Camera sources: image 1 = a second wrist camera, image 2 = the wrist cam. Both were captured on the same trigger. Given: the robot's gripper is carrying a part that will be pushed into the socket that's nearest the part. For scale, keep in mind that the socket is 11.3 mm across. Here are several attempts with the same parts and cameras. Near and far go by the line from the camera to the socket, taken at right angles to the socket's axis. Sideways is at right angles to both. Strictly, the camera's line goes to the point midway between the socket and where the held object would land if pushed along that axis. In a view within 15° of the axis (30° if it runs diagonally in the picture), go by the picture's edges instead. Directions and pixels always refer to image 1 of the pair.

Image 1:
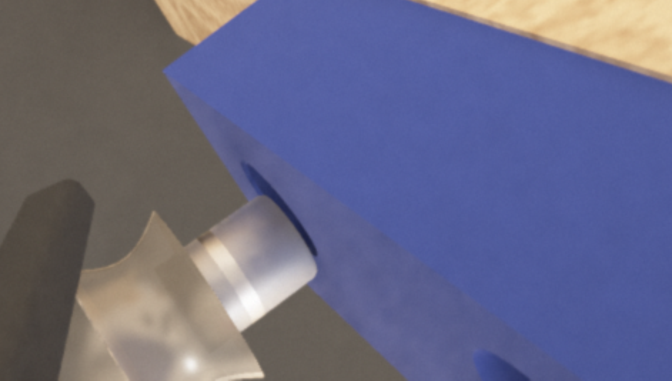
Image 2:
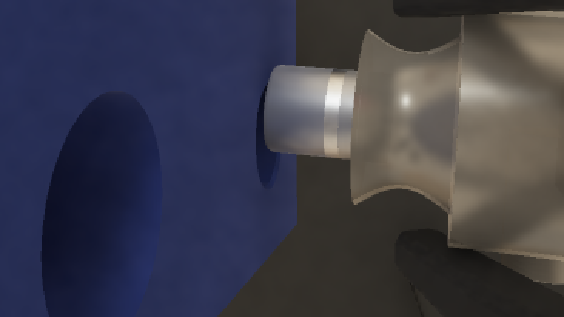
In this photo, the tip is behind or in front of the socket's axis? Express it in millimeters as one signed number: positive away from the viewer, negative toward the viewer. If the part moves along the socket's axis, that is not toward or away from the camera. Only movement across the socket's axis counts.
2

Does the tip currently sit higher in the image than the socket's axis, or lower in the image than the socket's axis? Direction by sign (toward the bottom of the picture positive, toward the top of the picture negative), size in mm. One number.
3
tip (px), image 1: [289, 233]
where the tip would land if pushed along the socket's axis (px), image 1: [292, 230]

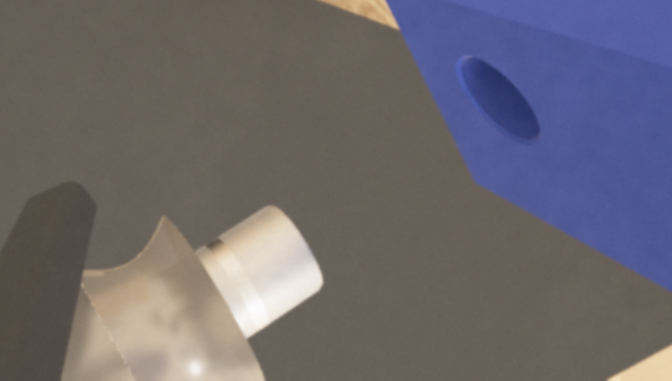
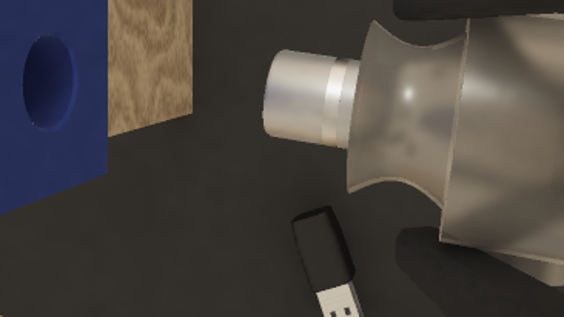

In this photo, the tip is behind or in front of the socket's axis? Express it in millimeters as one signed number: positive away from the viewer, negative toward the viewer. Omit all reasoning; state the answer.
0

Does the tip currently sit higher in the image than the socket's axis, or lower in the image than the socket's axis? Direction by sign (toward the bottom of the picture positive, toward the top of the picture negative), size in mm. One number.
-2
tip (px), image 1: [295, 245]
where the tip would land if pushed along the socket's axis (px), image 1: [483, 88]

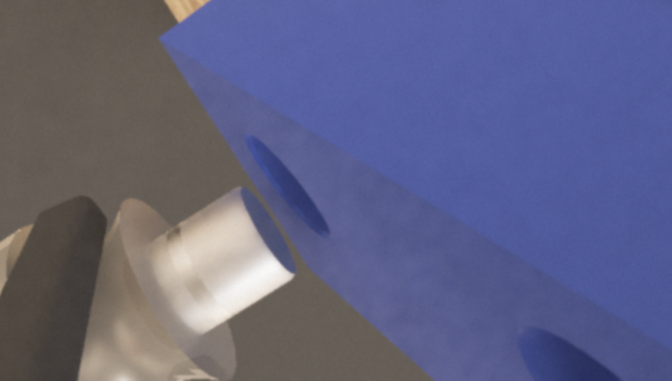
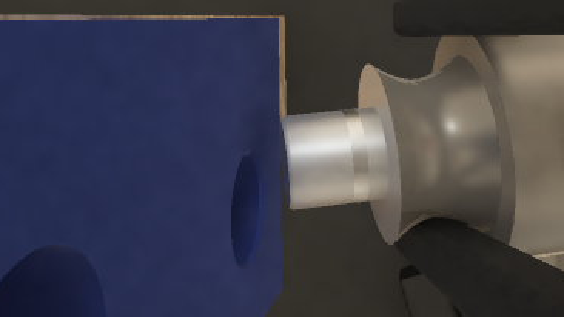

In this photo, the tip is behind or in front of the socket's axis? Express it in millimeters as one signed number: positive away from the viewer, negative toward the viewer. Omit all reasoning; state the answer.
5

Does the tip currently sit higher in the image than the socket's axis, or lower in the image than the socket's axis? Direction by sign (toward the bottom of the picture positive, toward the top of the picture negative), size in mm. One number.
2
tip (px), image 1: [268, 229]
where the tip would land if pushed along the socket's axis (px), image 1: [293, 208]

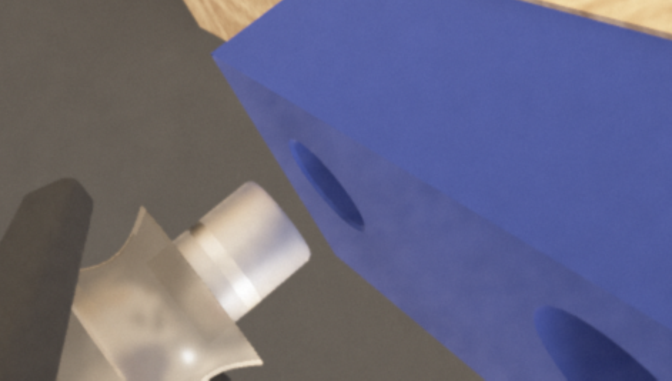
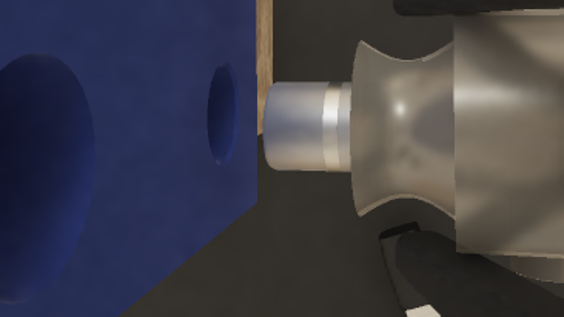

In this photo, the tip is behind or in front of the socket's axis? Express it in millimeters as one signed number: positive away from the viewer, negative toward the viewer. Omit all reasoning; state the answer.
-1

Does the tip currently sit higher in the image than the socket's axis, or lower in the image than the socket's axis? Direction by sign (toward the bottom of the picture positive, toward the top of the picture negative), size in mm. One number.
0
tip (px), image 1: [279, 218]
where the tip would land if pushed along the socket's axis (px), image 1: [325, 180]

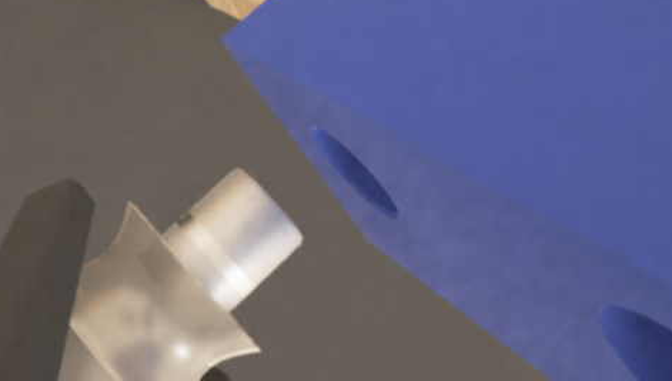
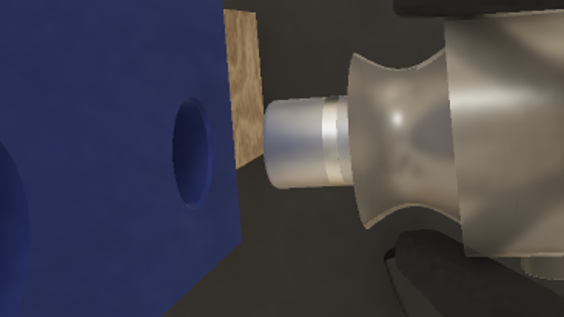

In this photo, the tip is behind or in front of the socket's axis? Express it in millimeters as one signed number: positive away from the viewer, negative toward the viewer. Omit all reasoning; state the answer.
4

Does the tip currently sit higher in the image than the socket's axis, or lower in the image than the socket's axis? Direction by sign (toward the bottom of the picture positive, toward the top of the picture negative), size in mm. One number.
-3
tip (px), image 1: [269, 203]
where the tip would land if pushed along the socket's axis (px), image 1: [324, 152]

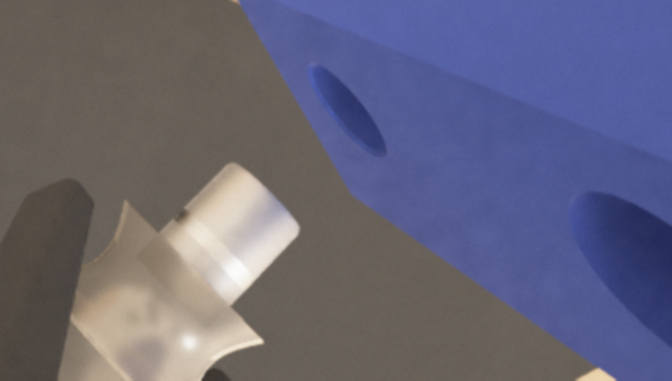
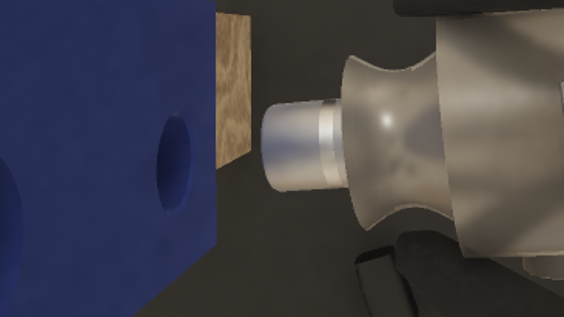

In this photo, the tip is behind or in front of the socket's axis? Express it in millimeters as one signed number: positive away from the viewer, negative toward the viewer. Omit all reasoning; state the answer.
1

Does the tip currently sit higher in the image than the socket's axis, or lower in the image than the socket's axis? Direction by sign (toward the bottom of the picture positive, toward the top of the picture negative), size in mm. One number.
2
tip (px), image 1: [265, 196]
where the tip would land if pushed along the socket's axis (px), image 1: [352, 124]
